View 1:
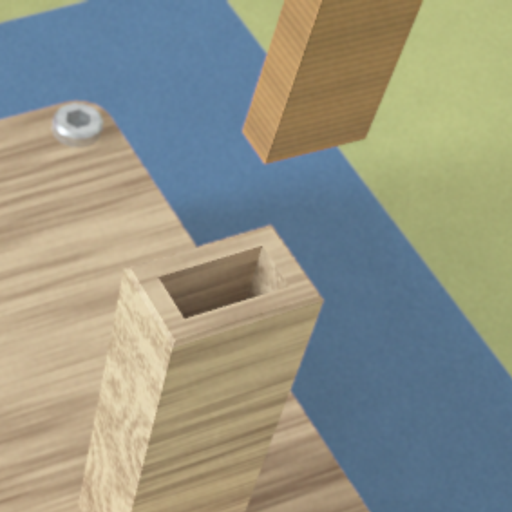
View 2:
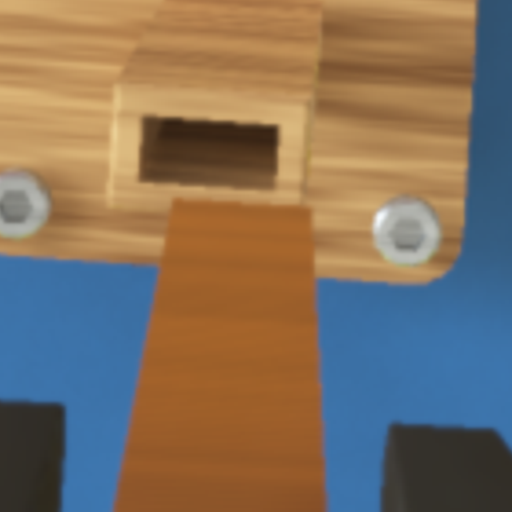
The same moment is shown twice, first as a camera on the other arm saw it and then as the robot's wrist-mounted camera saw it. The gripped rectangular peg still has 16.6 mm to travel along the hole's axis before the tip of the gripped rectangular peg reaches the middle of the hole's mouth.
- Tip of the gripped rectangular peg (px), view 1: [303, 135]
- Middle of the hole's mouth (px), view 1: [224, 281]
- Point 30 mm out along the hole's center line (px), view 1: [301, 6]
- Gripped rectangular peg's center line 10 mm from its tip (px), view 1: [341, 35]
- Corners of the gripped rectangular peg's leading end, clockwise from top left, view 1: [242, 131], [341, 107], [365, 139], [264, 164]
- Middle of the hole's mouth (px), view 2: [208, 153]
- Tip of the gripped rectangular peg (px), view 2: [240, 230]
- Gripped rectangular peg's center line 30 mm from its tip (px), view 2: [226, 431]
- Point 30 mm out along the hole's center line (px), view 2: [165, 294]
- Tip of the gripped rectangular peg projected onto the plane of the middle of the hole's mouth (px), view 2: [255, 160]
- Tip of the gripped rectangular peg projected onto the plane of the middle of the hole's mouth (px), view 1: [261, 273]
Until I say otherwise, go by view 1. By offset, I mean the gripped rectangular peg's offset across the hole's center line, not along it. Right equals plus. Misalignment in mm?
2.9 mm
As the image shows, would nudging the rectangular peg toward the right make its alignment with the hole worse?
Yes
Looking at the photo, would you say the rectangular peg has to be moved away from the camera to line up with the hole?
No
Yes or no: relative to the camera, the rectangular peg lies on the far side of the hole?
Yes
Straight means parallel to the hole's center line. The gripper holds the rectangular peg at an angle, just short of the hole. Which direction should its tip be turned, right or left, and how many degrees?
Right, 2 degrees
